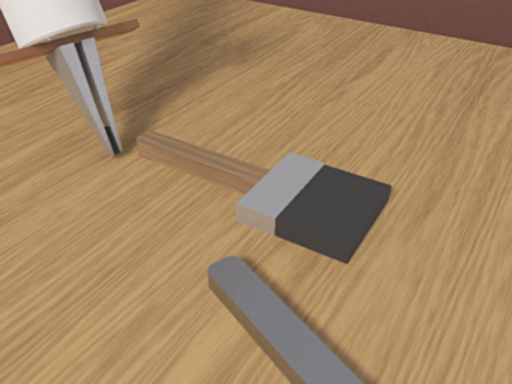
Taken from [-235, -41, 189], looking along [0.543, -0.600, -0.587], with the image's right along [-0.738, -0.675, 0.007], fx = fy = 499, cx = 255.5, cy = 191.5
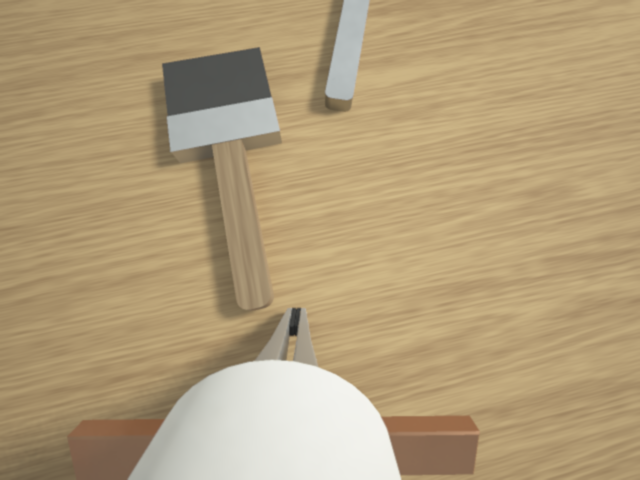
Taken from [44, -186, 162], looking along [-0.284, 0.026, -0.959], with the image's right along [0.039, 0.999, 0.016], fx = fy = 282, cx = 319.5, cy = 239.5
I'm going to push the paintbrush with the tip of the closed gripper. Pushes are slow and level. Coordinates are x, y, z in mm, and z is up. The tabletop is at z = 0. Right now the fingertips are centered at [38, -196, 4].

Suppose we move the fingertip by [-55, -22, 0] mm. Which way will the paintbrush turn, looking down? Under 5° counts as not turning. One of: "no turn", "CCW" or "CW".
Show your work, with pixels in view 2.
The push goes from [296, 312] to [259, 217].
In view 2, it goes mostly up.
The center of mass is at [227, 138].
The push's line passes through the center of mass.
Pushing up, through the center of mass, slides it with almost no turn.
Answer: no turn

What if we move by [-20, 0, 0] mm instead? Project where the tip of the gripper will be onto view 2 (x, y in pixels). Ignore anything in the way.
[296, 275]

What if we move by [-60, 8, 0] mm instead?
[308, 208]
